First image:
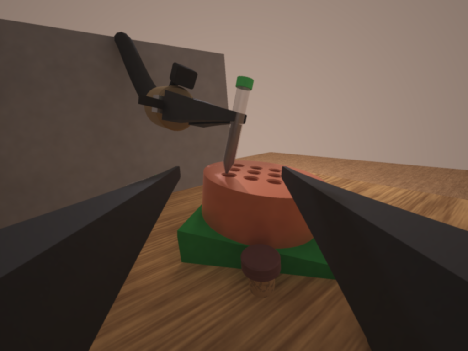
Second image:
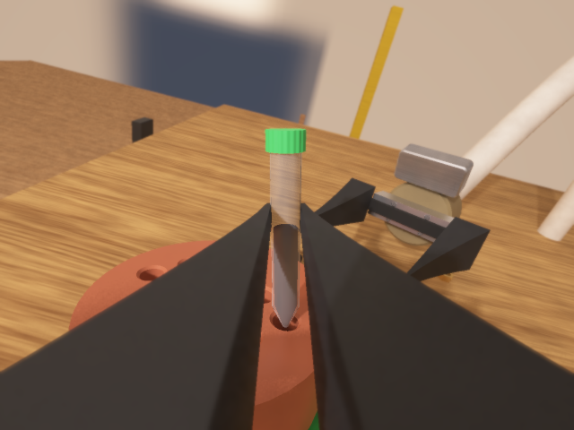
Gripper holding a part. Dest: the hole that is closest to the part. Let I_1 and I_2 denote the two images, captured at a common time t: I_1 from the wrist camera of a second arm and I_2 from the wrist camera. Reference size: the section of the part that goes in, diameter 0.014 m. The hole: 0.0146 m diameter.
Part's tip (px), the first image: (226, 173)
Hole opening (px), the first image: (229, 174)
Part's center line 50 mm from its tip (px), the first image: (235, 129)
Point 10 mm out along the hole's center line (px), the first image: (229, 166)
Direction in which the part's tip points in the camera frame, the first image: [-0.20, 0.95, 0.23]
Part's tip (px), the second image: (285, 325)
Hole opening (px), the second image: (285, 319)
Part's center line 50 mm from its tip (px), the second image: (285, 239)
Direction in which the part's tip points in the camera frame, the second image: [0.00, 0.95, 0.33]
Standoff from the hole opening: 0 mm
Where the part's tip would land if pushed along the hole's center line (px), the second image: (285, 325)
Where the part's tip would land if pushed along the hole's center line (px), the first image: (226, 173)
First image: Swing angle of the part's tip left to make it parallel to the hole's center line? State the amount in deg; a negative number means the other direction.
-7
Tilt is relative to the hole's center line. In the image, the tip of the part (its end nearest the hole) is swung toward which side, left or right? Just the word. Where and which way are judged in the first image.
left
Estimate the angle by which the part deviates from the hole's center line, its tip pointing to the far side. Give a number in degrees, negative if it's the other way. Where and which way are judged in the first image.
-3
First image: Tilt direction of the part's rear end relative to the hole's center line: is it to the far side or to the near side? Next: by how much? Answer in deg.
Far side, 3°
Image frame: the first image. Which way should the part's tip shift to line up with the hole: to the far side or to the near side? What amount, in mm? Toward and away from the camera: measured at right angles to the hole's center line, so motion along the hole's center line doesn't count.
Near side, 4 mm
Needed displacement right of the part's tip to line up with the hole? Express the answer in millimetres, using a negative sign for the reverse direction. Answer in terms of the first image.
3
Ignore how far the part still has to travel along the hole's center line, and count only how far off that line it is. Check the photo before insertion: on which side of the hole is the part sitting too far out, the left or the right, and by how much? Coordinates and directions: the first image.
The left, 3 mm
